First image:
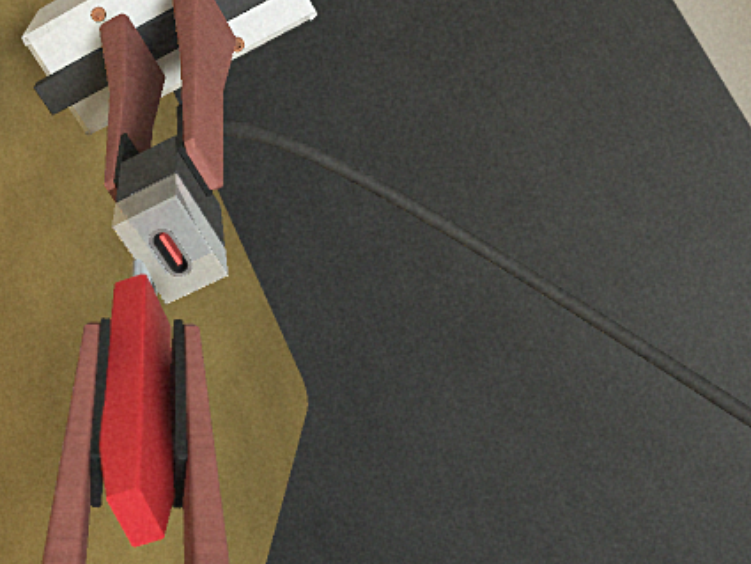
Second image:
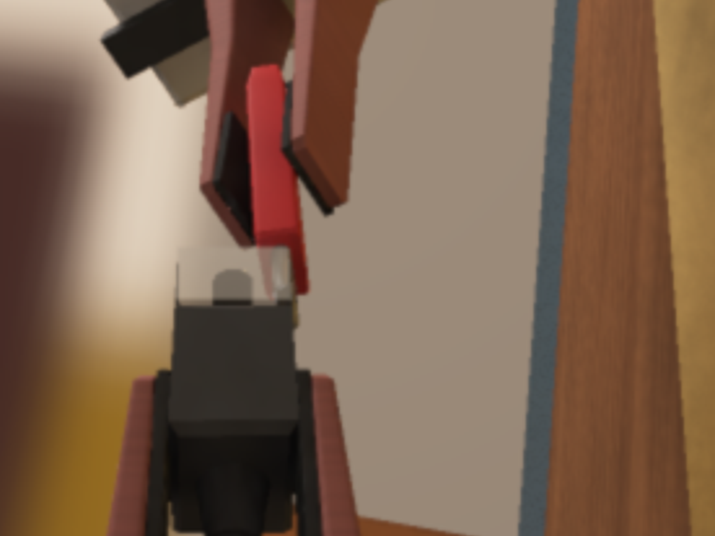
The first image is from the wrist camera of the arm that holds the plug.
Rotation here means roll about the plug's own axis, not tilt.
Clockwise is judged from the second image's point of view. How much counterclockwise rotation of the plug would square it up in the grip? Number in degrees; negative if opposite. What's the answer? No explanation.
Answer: 23

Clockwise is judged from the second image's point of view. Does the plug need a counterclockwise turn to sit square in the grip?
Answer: yes

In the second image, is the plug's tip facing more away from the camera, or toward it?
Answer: toward
